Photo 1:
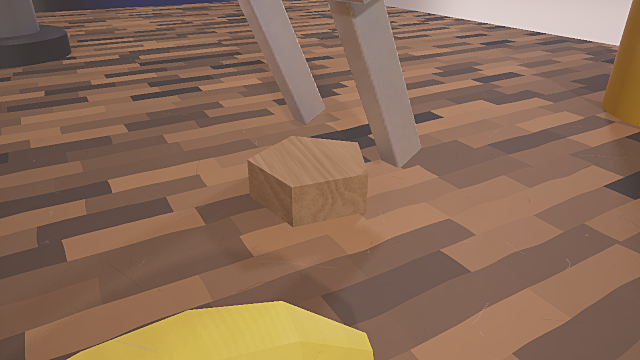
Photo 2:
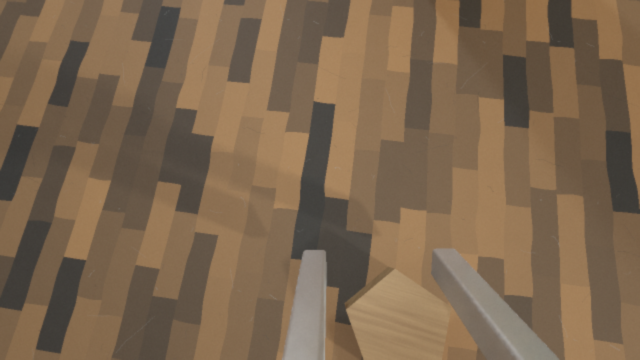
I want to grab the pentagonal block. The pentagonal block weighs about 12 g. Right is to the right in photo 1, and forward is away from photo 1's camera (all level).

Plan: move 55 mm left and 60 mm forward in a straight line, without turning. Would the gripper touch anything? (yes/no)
yes
